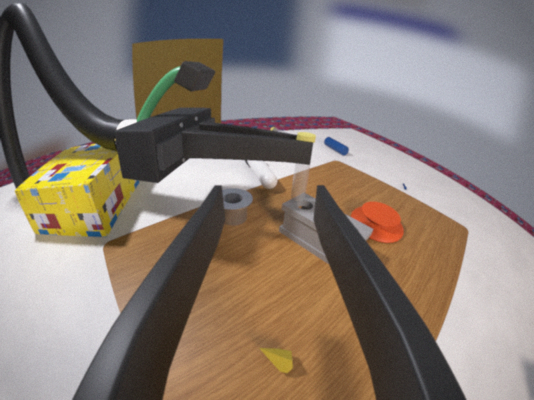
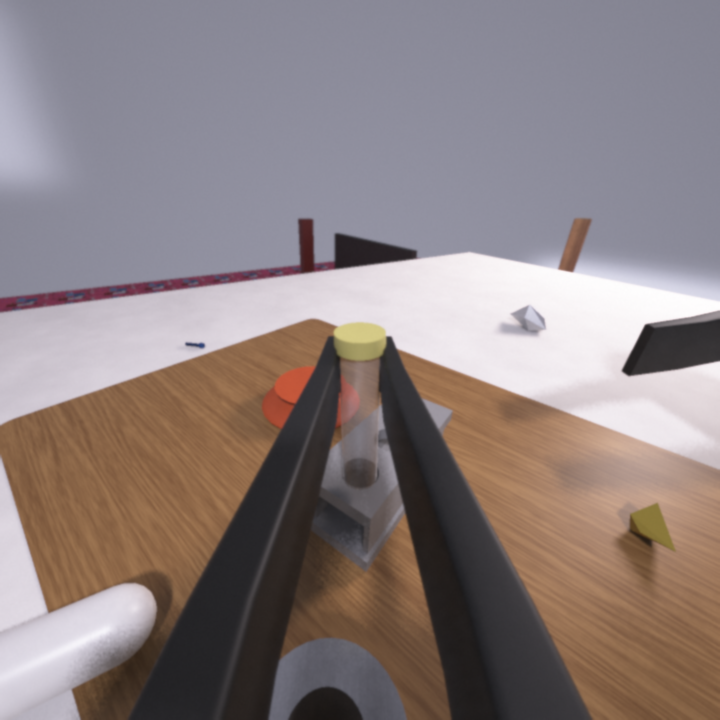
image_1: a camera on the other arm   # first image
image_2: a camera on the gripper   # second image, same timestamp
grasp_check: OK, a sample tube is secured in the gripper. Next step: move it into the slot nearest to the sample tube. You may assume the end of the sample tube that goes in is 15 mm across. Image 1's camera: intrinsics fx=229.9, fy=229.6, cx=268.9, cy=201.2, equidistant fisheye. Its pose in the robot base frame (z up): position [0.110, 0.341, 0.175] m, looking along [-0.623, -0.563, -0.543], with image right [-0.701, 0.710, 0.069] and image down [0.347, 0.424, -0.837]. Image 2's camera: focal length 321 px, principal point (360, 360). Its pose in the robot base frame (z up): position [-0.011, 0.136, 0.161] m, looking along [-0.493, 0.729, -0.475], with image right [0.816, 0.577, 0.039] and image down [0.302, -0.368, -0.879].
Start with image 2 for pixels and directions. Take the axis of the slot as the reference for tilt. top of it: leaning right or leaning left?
left
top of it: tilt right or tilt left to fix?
right
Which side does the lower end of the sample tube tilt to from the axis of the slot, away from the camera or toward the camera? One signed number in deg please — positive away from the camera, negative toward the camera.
0
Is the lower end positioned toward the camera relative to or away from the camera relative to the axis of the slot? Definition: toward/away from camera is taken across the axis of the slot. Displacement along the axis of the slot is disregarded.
Toward
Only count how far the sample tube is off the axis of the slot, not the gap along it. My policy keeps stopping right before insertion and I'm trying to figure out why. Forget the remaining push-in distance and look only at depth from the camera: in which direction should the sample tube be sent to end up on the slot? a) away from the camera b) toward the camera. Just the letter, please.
a
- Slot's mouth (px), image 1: (304, 205)
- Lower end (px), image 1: (297, 198)
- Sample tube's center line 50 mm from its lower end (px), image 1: (303, 154)
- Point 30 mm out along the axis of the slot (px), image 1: (309, 180)
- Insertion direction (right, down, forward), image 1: [-0.07, 0.84, 0.54]
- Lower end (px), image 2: (359, 477)
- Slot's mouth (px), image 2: (360, 472)
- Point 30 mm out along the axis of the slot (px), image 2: (362, 423)
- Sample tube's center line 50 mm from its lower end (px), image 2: (359, 383)
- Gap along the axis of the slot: 6.5 mm
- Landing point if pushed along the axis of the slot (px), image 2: (359, 487)
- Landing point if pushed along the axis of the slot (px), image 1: (296, 203)
